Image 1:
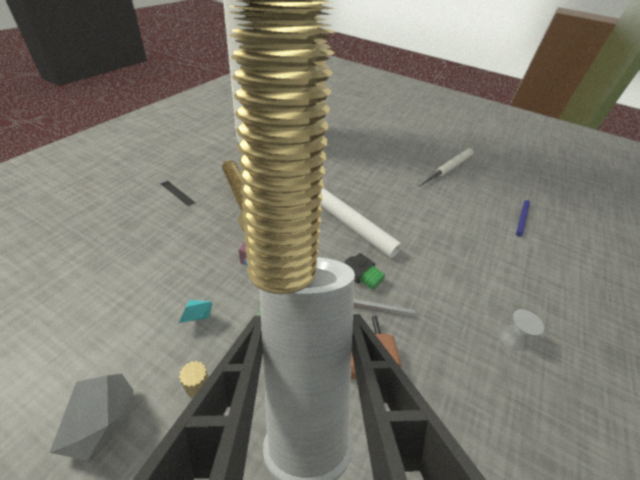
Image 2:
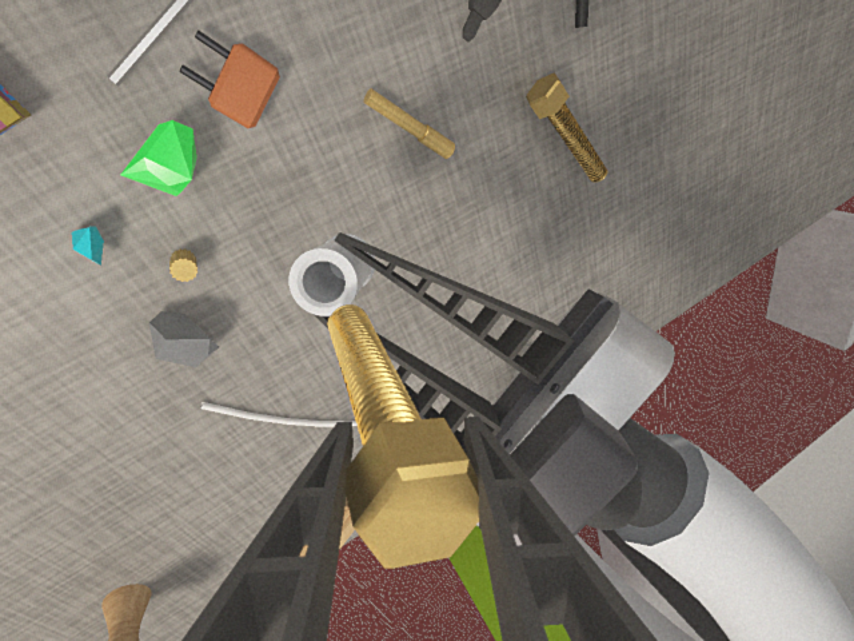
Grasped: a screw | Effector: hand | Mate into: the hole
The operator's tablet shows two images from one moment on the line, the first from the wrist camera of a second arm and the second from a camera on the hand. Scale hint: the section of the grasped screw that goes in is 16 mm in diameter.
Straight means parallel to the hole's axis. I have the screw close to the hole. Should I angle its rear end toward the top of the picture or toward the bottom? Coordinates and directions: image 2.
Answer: Top

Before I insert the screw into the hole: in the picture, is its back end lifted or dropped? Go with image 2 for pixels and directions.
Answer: Dropped

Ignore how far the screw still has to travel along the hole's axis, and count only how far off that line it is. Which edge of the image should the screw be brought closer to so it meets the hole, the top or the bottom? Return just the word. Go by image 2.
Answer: top

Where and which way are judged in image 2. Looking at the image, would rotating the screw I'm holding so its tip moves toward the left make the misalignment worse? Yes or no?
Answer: Yes

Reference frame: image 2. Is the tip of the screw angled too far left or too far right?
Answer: Too far left

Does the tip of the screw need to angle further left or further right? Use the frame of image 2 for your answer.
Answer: Further right

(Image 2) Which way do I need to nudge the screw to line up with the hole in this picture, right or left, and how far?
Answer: Left, 10 mm
